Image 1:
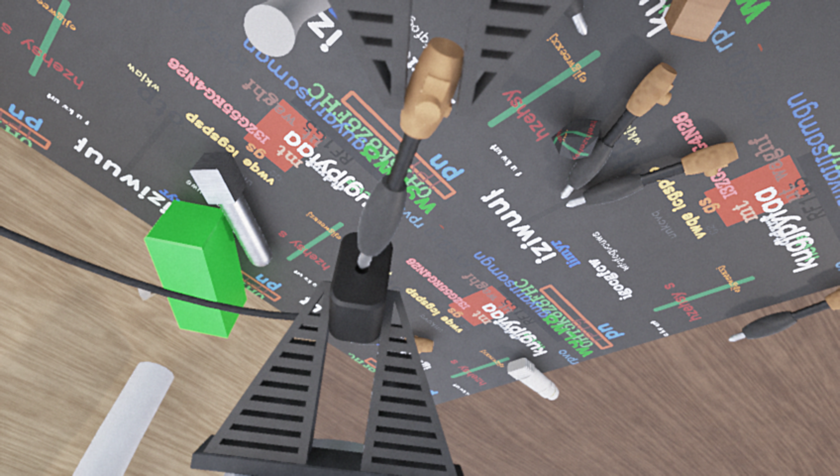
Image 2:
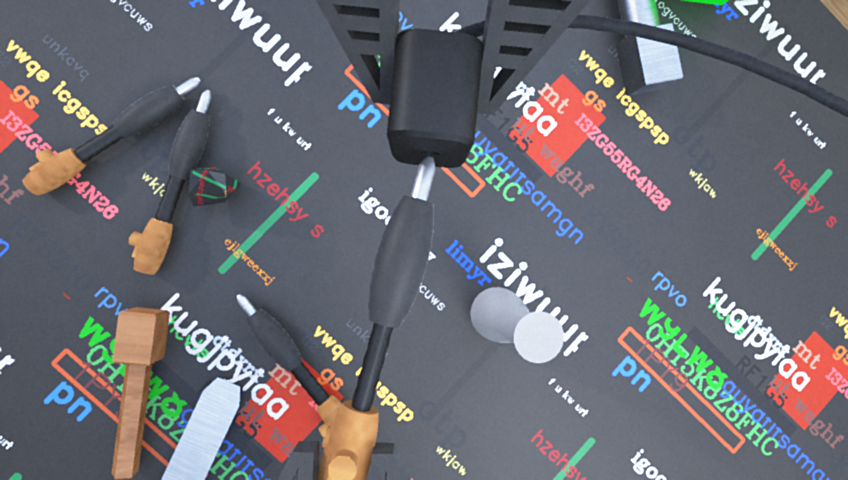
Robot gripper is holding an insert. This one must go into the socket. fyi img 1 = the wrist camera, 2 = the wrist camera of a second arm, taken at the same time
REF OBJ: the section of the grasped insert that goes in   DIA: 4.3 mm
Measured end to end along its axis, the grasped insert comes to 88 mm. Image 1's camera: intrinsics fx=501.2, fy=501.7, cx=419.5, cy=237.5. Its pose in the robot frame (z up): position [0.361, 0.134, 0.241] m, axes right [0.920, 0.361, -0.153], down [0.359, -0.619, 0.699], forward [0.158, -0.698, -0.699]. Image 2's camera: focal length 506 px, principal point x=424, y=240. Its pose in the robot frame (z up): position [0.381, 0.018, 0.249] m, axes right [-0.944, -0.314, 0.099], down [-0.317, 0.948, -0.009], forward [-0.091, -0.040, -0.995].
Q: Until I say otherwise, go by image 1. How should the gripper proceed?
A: Swing the insert's rear end 10° to the left, pivoting on its tip. Then push it straight in.
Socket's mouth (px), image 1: x=361, y=268
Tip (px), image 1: x=362, y=266
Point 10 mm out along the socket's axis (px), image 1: x=363, y=250
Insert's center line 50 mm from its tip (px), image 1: x=401, y=165
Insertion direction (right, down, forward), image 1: [-0.15, 0.67, 0.73]
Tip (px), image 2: x=430, y=157
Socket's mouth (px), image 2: x=430, y=153
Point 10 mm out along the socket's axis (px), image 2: x=426, y=193
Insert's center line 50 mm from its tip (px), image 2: x=375, y=352
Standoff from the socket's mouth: 1.0 mm
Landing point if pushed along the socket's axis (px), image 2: x=430, y=153
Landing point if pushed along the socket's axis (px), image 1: x=361, y=268
